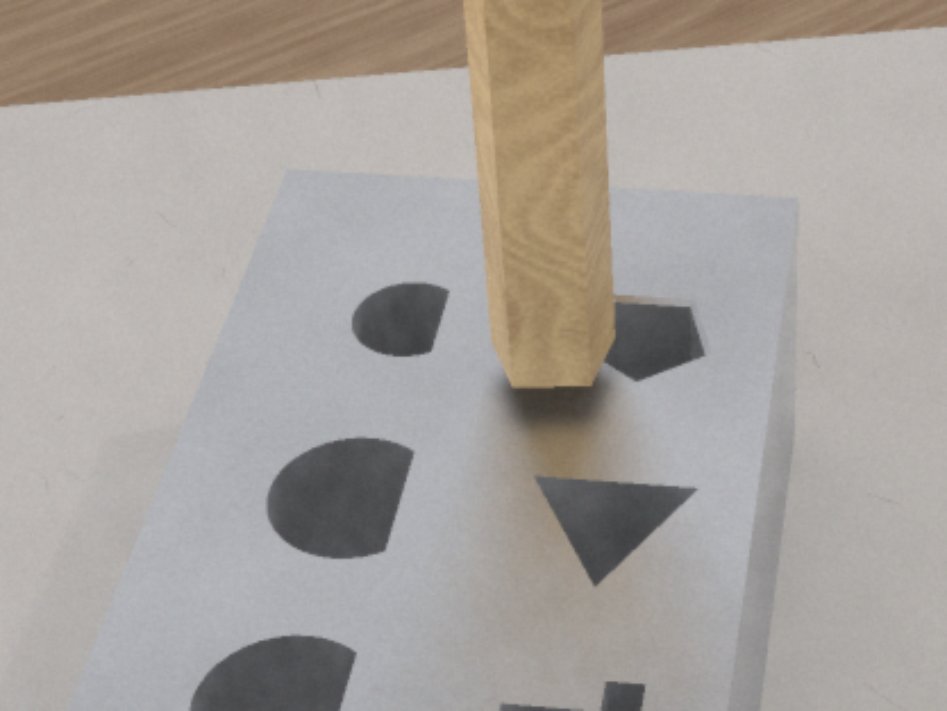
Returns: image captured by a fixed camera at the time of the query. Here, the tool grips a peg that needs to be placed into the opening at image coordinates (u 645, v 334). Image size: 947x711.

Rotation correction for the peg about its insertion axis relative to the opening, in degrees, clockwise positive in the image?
-28

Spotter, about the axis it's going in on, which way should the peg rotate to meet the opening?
Counterclockwise

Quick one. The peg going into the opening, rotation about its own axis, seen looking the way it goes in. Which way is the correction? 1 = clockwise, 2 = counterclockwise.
2

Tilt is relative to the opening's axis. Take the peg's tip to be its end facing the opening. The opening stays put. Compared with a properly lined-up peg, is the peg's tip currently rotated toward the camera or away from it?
The tip is rotated 2° toward the camera.

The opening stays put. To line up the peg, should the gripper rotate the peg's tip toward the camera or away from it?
Rotate the tip 2° away from the camera.

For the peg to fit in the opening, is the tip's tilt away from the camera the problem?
No

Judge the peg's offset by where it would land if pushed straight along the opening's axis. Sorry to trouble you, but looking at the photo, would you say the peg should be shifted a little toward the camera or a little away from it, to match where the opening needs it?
away

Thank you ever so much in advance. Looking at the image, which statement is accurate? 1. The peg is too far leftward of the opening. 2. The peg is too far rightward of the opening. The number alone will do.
1

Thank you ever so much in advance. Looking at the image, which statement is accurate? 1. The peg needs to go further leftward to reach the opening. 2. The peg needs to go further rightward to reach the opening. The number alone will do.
2
